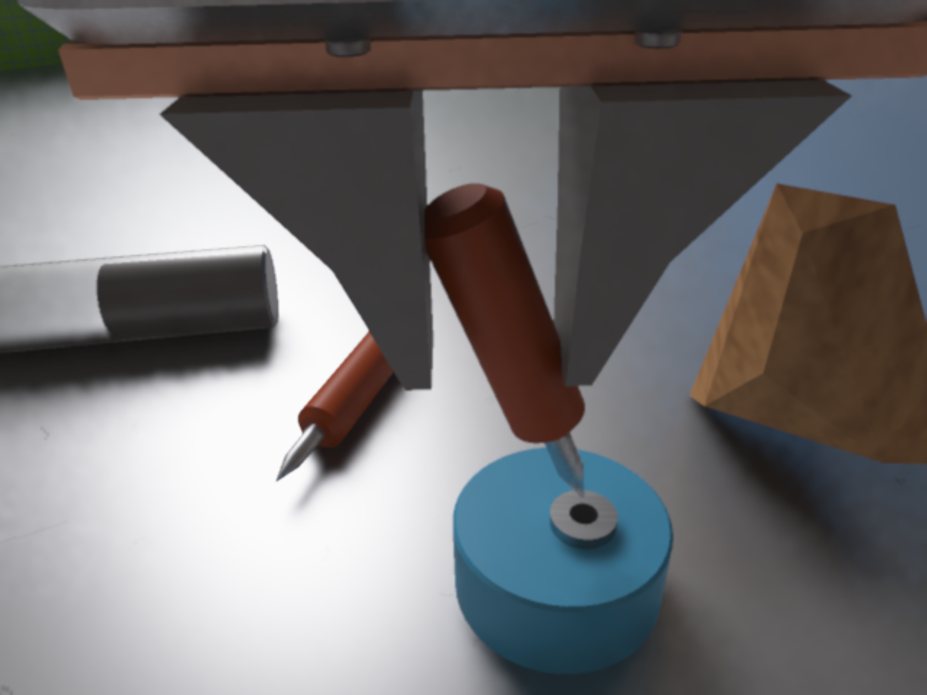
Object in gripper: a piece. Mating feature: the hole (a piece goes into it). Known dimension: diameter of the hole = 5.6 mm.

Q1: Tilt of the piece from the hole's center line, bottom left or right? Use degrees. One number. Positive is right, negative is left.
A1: 20
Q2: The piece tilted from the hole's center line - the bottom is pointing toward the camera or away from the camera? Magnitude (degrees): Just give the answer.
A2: 5° away
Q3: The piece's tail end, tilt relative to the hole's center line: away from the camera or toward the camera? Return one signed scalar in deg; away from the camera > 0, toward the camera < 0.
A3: -5
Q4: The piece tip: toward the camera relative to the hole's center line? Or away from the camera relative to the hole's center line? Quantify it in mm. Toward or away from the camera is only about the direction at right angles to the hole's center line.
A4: 1.7 mm toward
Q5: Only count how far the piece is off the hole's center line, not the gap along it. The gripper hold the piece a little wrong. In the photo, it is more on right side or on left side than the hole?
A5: Left side
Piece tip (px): (582, 495)
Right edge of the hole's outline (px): (598, 515)
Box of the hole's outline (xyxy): [569, 503, 598, 524]
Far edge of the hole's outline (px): (584, 503)
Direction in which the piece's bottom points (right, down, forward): [0.37, 0.76, 0.53]
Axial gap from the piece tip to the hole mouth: 6.4 mm
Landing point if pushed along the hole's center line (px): (579, 519)
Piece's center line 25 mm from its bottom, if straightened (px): (592, 388)
